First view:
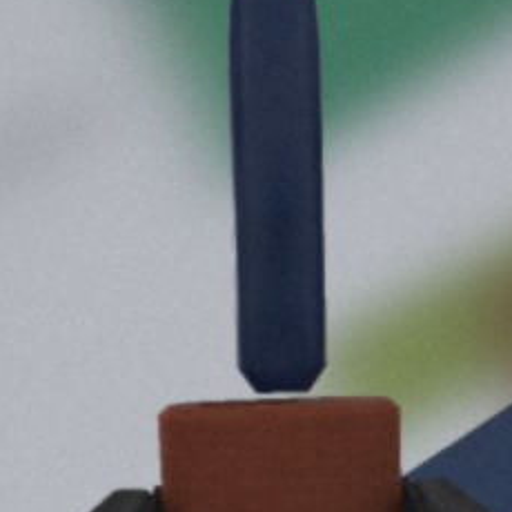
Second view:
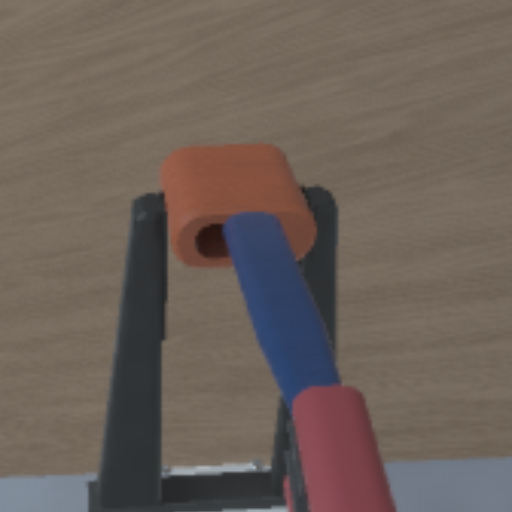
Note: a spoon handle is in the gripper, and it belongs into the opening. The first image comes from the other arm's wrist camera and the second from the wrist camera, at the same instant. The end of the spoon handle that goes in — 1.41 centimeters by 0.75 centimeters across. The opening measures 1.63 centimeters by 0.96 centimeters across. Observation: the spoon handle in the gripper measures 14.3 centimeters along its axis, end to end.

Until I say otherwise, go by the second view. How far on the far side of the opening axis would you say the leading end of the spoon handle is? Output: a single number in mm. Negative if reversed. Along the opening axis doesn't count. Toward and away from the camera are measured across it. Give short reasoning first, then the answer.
The second view: leading end at (249, 220), opening at (227, 240)
The first view: leading end at (282, 392), opening at (249, 403)
Let g be the gap along the axis, d the offset away from the second view's camera, and s the offset to the right in the second view
s ≈ 6.6 mm
In the second view it looks -3.2 mm out along the axis: 0.5 g + 0.87 d - 0.02 s = -3.2
In the first view it looks 1.5 mm out along the axis: 1.0 g - 0.08 d + 0.02 s = 1.5
Solving: g = 1.0 mm, d = -4.1 mm
So: -4.1

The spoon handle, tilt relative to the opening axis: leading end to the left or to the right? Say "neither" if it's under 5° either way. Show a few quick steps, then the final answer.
Leading end at (249, 220)
50 mm back along its center line: (290, 332)
If it were straight, that would be at (287, 337)
The difference has a component of 4.5 px to the right
At about 5.02 px/mm, that's 4.5 / 5.02 = 0.9 mm
Its back end leans asin(0.9 / 50) = 1° that way, so its leading end points to the left
So: neither

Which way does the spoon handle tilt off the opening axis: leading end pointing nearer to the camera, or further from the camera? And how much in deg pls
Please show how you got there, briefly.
If it were straight, the spoon handle would be seen about 29° from end-on
It's seen about 28° from end-on
Its back end leans 29 - 28 = 1° nearer to the camera, so its leading end points further from the camera
So: 1° further
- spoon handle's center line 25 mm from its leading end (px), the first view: (278, 229)
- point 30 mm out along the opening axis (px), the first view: (240, 198)
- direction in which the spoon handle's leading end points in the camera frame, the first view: [0.02, 0.99, 0.13]
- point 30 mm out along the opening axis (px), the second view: (245, 306)
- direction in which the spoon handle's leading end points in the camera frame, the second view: [-0.09, -0.62, 0.78]
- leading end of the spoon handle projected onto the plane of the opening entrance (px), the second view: (248, 218)
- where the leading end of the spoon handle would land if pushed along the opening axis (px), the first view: (282, 398)

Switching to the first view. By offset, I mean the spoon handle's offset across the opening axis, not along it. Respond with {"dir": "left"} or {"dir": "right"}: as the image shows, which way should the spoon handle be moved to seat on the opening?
{"dir": "left"}

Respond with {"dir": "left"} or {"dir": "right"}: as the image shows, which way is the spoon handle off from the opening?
{"dir": "right"}
